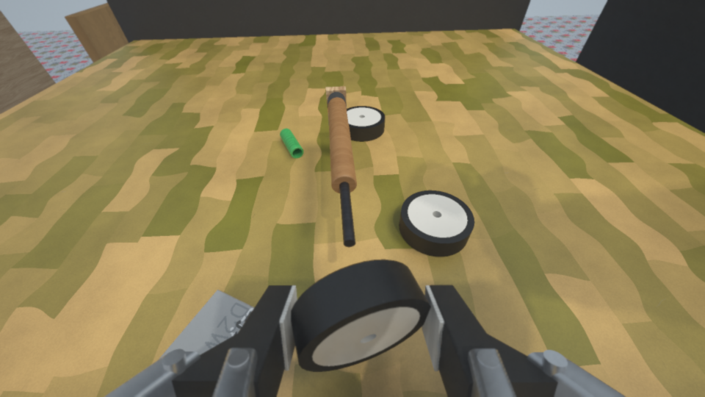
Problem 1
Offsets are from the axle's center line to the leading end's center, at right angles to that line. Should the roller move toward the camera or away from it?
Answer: toward
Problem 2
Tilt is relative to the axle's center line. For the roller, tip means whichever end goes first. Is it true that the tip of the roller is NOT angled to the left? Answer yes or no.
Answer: no
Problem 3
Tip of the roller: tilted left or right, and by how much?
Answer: Left by 15°
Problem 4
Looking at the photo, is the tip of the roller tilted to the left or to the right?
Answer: To the left.
